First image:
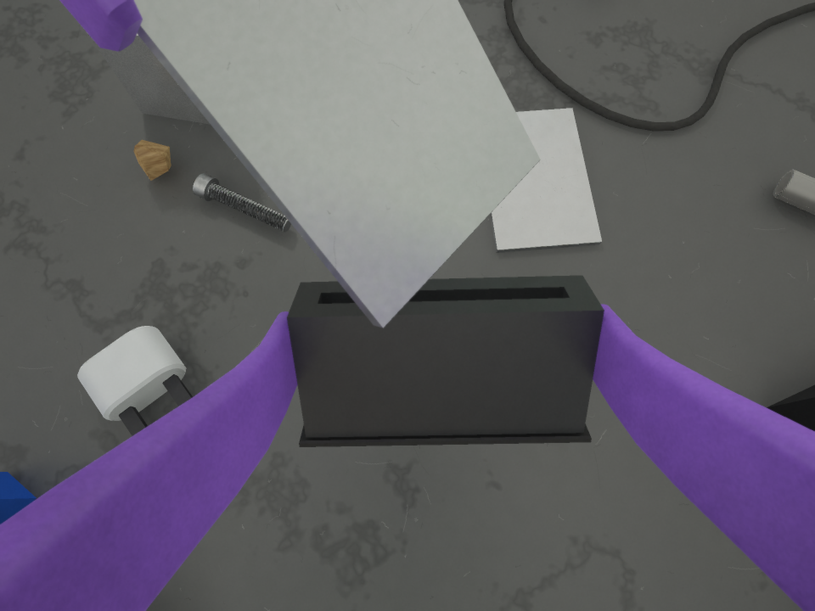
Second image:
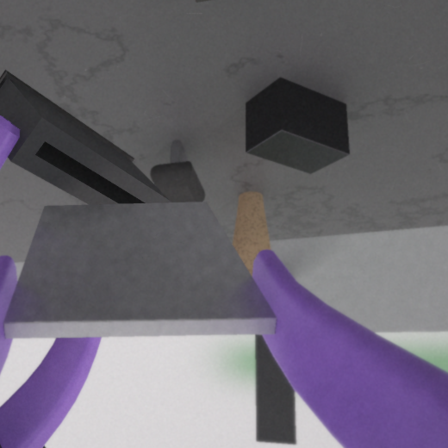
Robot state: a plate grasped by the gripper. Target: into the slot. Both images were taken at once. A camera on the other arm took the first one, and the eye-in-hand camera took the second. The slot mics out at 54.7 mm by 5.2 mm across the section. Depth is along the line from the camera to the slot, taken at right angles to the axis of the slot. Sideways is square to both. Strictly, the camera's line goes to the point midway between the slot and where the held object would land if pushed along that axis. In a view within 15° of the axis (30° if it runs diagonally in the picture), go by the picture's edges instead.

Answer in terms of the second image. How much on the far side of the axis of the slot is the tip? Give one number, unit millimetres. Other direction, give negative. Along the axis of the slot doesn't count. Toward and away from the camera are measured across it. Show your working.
The second image: tip at (125, 208), slot at (99, 183)
The first image: tip at (462, 237), slot at (442, 295)
Let g be the gap along the axis, d the offset away from the second image's camera, and s the offset to the right in the second image
s ≈ 1.0 mm
In the second image it looks 11.8 mm out along the axis: 0.65 g + 0.76 d = 11.8
In the first image it looks 12.0 mm out along the axis: 0.88 g - 0.09 d + 0.46 s = 12.0
Solving: g = 13.5 mm, d = 4.0 mm
Final answer: 4.0
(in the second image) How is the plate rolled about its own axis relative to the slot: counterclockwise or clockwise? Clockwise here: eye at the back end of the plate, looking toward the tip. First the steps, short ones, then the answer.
Across its tip, its midline runs from (44, 210) to (206, 206)
Matched to the slot, that would run from (60, 159) to (185, 255)
So it's rolled about 40° counterclockwise
Final answer: Counterclockwise
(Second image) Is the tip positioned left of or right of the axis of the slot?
Right
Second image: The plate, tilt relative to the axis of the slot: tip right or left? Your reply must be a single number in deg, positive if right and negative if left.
9
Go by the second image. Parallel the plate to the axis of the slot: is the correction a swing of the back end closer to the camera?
No
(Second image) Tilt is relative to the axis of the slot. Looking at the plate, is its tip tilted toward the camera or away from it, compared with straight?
away
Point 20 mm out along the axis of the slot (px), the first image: (442, 208)
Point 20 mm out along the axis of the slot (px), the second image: (125, 214)
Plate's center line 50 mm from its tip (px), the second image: (131, 267)
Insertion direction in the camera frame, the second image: [-0.41, -0.59, 0.69]
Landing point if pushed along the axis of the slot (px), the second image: (107, 188)
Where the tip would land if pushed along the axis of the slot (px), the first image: (461, 294)
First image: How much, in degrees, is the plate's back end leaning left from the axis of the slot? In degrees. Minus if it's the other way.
31
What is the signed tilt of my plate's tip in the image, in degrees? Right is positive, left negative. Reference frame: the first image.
31°
